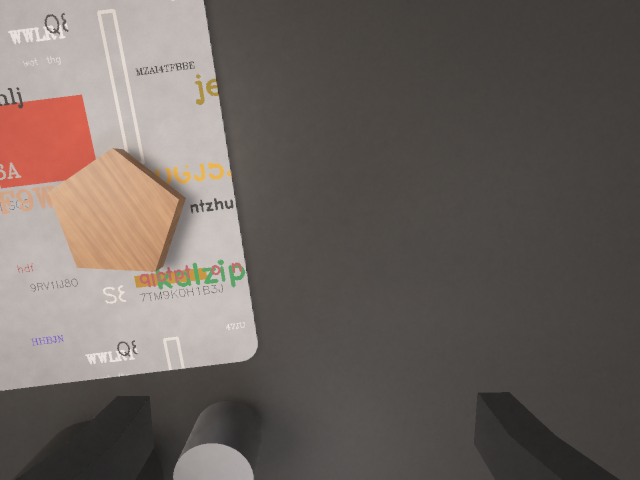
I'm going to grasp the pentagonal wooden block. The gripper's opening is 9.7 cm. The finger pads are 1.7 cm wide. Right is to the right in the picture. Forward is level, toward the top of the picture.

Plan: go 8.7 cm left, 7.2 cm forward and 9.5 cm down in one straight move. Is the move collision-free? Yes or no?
Yes
